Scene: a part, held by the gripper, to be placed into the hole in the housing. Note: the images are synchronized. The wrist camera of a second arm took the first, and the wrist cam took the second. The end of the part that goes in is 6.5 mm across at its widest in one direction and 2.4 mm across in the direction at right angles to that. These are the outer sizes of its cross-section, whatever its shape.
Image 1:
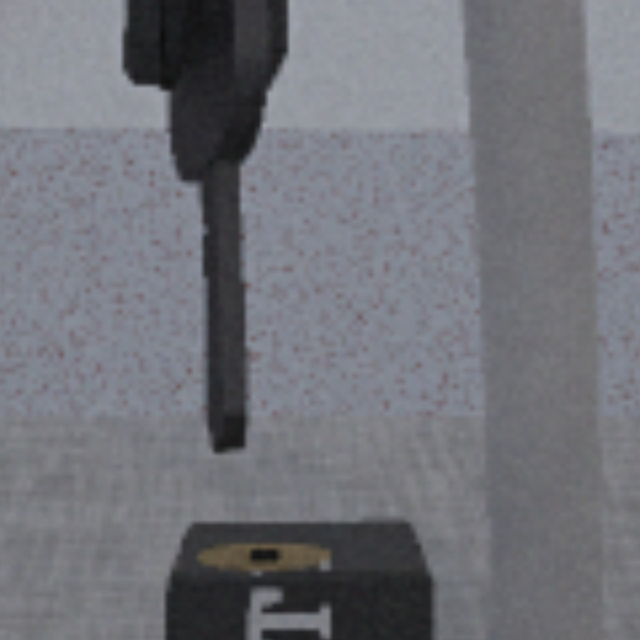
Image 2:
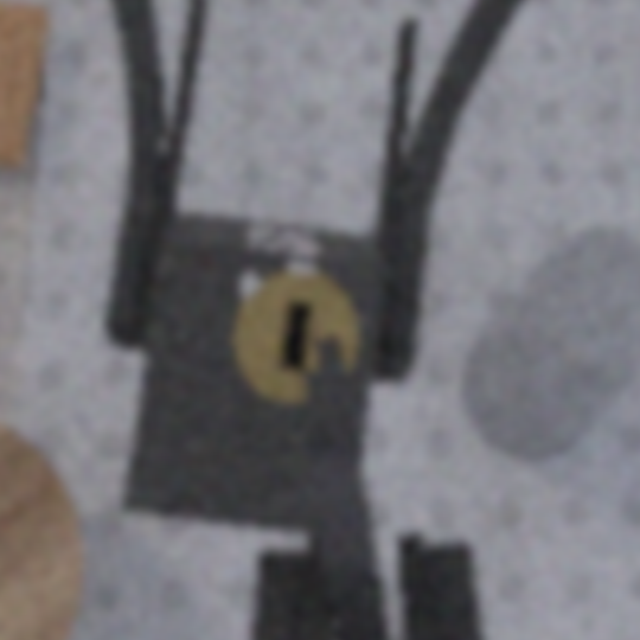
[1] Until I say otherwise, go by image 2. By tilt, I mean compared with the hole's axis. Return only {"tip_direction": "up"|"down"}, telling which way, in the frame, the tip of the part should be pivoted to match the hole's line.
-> {"tip_direction": "down"}
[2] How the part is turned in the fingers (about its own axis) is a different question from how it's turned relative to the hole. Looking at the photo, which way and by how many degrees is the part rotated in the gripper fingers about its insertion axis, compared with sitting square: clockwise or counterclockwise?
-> counterclockwise, 9°
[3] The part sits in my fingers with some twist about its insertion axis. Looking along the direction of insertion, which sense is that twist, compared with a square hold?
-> Counterclockwise
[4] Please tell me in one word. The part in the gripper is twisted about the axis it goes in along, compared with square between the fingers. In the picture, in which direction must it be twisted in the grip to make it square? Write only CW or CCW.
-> CW
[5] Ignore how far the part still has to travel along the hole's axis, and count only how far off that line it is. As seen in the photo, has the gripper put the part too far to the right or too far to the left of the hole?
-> It has put it too far to the right.
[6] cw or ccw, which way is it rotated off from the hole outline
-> ccw
